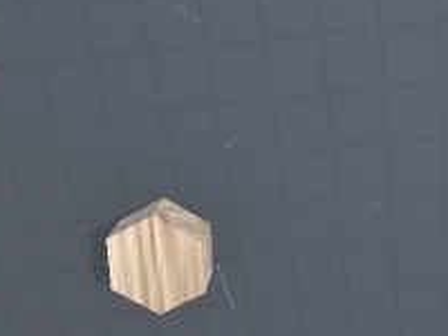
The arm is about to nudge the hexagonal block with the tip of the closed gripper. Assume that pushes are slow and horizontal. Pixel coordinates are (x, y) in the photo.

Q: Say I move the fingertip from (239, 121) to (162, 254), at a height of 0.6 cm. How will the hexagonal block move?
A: It slides along with almost no turn.
